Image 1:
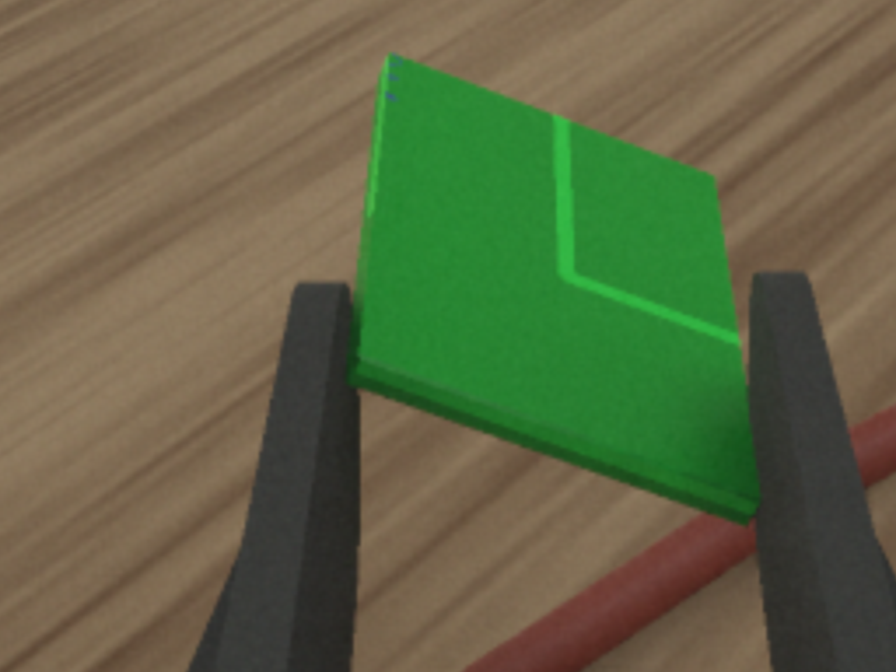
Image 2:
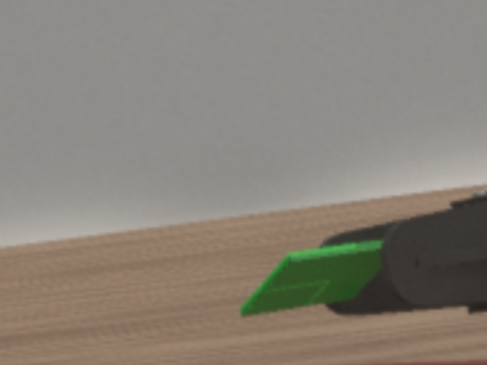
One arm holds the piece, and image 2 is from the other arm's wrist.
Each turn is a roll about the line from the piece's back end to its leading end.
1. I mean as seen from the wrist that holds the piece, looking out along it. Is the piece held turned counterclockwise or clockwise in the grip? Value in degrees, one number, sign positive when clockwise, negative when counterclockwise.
25
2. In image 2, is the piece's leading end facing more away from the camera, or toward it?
Toward
